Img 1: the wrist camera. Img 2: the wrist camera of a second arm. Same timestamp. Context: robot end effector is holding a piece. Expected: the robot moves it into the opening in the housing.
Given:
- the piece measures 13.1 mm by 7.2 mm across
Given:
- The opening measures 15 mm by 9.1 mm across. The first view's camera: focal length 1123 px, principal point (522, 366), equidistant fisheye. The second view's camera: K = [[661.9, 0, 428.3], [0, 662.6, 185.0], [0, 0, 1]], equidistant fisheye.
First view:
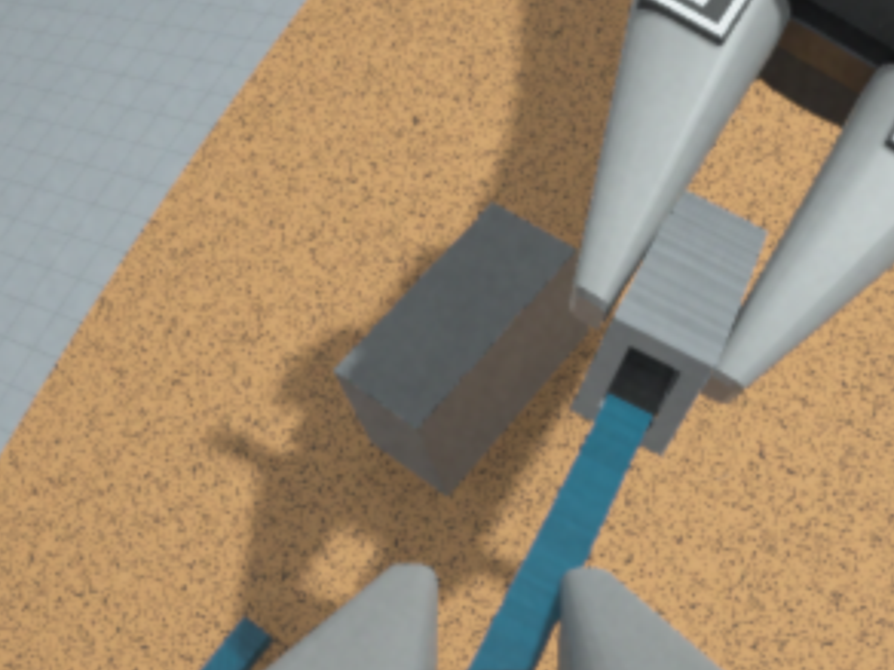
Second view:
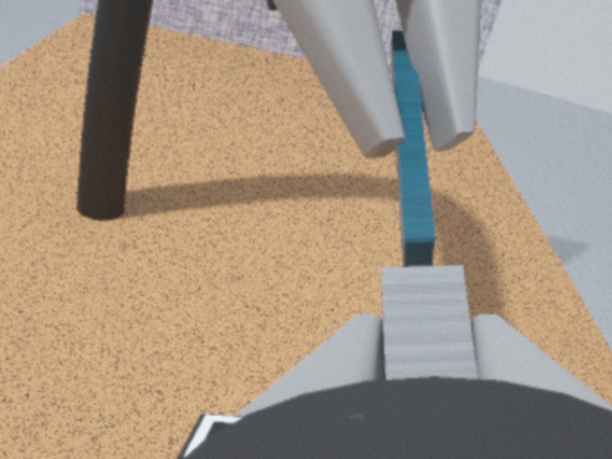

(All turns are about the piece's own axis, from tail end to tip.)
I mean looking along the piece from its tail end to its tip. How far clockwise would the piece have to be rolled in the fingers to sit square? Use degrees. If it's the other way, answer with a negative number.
-15
